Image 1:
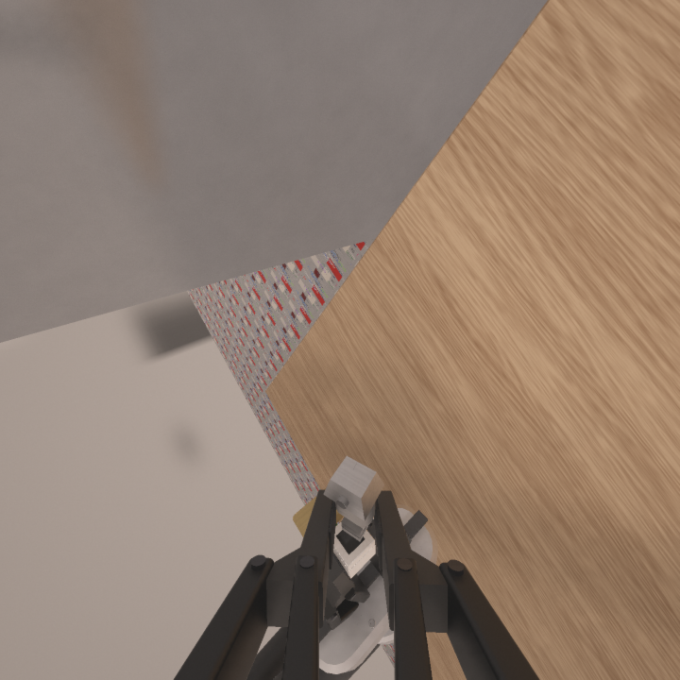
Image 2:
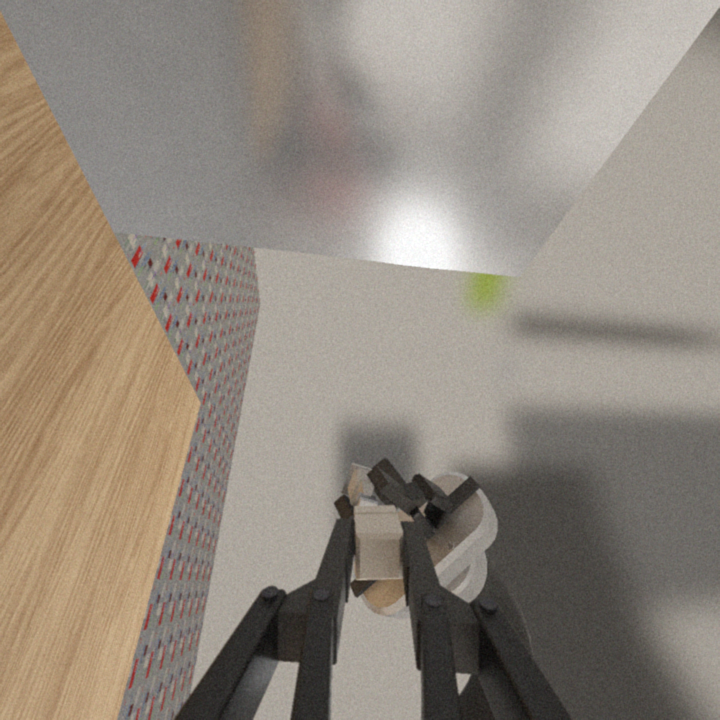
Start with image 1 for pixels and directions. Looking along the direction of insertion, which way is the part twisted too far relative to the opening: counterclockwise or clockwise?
counterclockwise
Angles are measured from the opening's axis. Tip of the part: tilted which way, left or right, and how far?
3° to the left
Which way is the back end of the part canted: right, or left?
It's canted right.
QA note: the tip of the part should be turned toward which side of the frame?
Right
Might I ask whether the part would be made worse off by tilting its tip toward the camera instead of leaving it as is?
Yes
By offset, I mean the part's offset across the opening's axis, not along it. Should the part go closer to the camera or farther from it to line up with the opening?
Farther
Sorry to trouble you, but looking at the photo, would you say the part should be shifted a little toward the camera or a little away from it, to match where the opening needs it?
away
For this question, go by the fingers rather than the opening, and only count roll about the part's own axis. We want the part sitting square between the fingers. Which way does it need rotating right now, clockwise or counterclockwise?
It needs rotating counterclockwise, by 32°.
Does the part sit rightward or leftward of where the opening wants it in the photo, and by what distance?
Rightward, 4.0 mm
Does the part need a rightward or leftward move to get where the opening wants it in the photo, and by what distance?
Leftward, 4.0 mm
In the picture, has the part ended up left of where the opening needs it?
No
